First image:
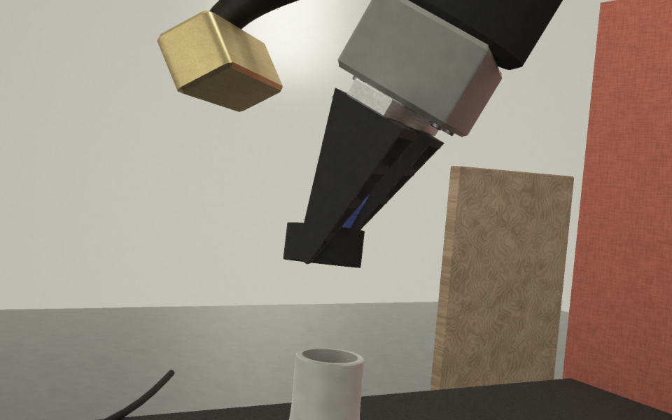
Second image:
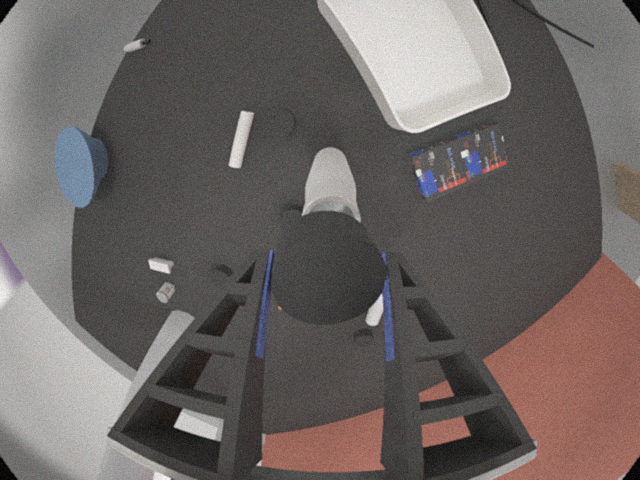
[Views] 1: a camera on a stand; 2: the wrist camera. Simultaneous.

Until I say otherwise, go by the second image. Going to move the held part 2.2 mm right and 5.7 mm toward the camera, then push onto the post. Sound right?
No. That move goes the wrong way. Tilt the held part's rear end 8 degrees left, pivoting on its leading end. Shift the held part 2.2 mm right and 5.7 mm away from the camera. Then slide it straight on.
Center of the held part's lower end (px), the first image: (321, 263)
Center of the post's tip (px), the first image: (330, 355)
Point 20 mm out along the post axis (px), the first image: (334, 304)
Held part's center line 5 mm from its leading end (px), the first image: (323, 250)
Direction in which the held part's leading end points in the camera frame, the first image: [-0.11, 0.99, -0.08]
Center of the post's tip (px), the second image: (330, 223)
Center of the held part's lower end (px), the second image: (324, 256)
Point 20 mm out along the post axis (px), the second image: (331, 246)
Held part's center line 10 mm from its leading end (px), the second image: (328, 276)
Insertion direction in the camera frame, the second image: [0.04, -0.49, 0.87]
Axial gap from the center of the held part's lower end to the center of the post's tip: 35.1 mm
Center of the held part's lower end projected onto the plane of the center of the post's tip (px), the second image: (326, 211)
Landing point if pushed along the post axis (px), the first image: (314, 354)
